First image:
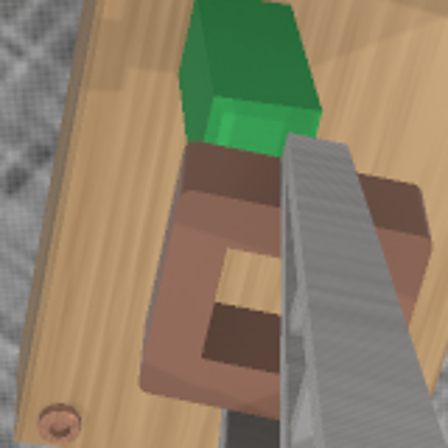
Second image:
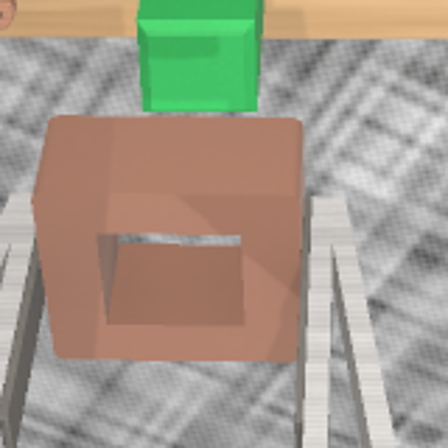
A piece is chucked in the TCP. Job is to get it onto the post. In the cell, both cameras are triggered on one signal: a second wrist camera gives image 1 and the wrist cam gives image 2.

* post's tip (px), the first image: x=258, y=156
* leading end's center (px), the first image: x=279, y=260
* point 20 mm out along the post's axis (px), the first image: x=283, y=277
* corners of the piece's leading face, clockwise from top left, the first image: x=186, y=136, x=424, y=184, x=367, y=376, x=143, y=331
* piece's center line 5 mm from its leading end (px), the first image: x=280, y=292
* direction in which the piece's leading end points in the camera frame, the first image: [0.10, -0.37, 0.93]
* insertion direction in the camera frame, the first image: [-0.01, -0.40, 0.92]
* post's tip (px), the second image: x=196, y=73
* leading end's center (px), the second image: x=181, y=200
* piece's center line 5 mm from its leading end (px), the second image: x=176, y=246
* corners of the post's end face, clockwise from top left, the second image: x=147, y=35, x=242, y=35, x=245, y=110, x=152, y=110
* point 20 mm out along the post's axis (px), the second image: x=179, y=221
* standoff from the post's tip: 17.4 mm
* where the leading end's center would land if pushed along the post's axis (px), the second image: x=196, y=73
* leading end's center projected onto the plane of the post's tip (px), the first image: x=257, y=156
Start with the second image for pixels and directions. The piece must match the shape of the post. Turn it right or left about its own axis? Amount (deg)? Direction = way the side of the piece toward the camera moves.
0 deg
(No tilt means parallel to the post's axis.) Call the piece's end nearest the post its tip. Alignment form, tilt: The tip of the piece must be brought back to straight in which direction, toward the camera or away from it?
The tip must be brought back 7° away from the camera.
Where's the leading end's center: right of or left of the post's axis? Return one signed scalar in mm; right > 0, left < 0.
0.0
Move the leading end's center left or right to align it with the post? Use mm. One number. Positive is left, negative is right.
0.0
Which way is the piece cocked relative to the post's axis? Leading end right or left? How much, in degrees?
0 deg
